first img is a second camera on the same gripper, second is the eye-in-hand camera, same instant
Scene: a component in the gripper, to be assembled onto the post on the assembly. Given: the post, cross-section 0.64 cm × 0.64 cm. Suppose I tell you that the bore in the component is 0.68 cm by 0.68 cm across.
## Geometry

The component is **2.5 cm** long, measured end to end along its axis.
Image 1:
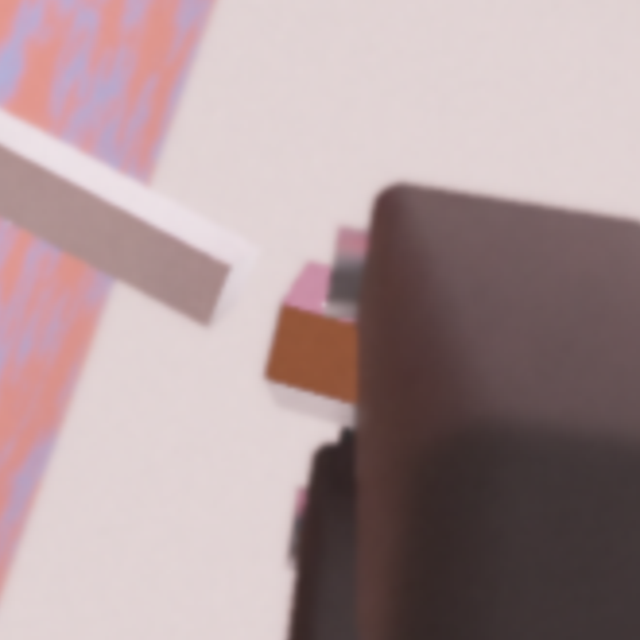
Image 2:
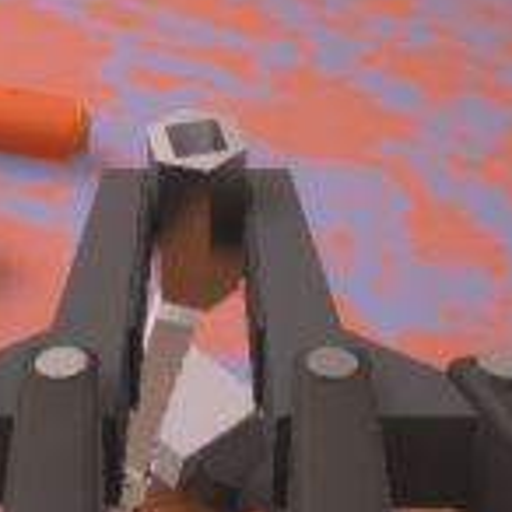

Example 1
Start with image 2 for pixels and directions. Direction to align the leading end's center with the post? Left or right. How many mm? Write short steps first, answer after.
Leading end at [196, 280], post at [178, 305]
Gap along the axis ≈ 5.7 mm
Pushed straight on, it lands at [187, 305]
Its miss has a component of 9.2 px right
Scale that way ≈ 6.88 px/mm
Offset = 9.2 / 6.88 = 1.3 mm
Answer: Left, 1.3 mm
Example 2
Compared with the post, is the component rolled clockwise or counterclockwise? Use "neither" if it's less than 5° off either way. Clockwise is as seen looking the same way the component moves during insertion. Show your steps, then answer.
Across its leading end, its midline runs from [157, 287] to [234, 273]
Matched to the post, that would run from [156, 278] to [235, 282]
So it's rolled about 18° counterclockwise
Answer: Counterclockwise
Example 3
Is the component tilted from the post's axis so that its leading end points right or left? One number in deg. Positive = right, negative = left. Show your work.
Leading end at [196, 280]
20 mm back along its center line: [196, 171]
If it were straight, that would be at [230, 177]
The difference has a component of 35.1 px left
At about 7.89 px/mm, that's 35.1 / 7.89 = 4.4 mm
Its rear end leans asin(4.4 / 20) = 13° that way, so its leading end points right
Answer: 13
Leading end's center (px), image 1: [288, 332]
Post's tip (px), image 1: [233, 288]
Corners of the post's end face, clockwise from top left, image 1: [232, 265], [260, 246], [234, 310], [206, 331]
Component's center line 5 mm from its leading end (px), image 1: [345, 348]
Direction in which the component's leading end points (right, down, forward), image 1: [-0.95, -0.27, 0.17]
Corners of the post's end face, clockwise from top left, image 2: [159, 285], [201, 294], [197, 327], [154, 317]
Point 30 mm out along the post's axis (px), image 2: [228, 152]
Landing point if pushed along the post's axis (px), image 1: [229, 301]
